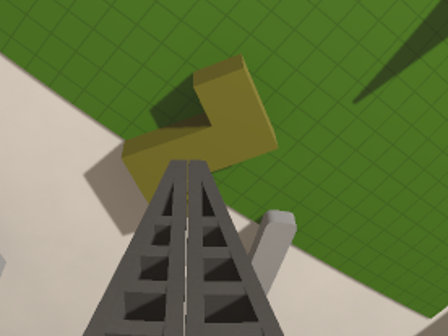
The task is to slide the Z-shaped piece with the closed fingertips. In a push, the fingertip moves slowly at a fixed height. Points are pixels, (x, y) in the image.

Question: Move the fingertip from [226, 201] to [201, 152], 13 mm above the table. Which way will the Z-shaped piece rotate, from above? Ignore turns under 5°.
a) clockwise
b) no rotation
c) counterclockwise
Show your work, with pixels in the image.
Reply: In the image, it goes mostly up.
The center of mass is at [199, 145].
The push's line passes through the center of mass.
Pushing up, through the center of mass, slides it with almost no turn.
Answer: b
